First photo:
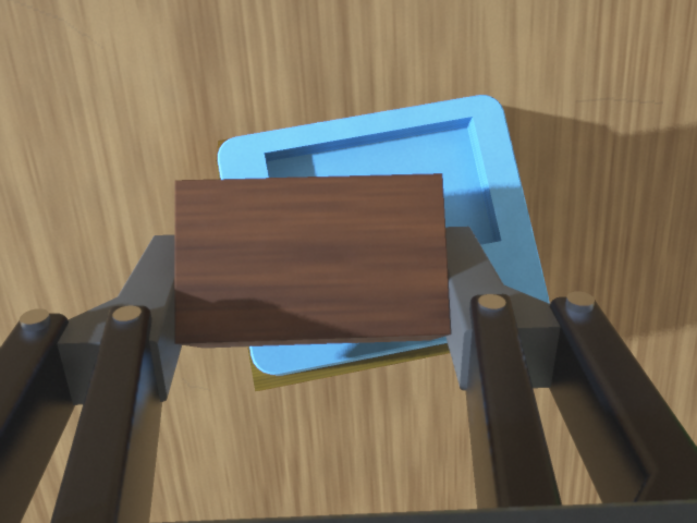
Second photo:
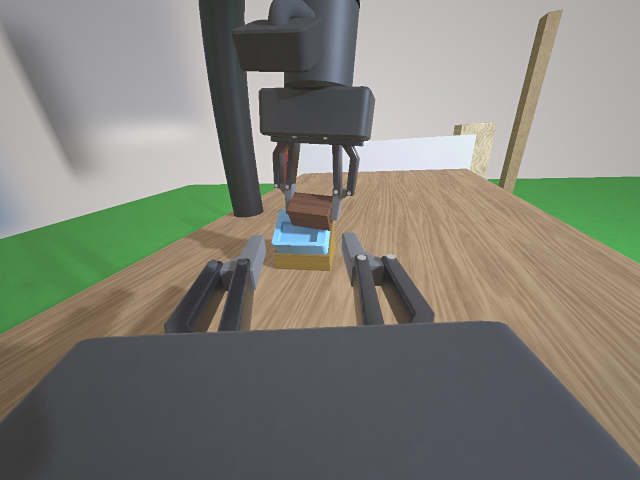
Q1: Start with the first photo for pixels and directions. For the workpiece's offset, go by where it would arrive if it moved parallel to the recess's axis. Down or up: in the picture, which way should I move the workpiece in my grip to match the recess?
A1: up
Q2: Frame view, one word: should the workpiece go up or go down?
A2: up
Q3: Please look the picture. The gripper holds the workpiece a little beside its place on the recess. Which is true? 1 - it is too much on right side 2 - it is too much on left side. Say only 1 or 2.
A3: 2
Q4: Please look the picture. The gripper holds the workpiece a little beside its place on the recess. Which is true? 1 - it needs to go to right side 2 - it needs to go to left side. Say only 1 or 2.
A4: 1
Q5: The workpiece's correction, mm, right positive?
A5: 15.6 mm
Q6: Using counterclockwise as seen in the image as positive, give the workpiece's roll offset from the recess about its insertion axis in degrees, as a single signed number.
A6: -9
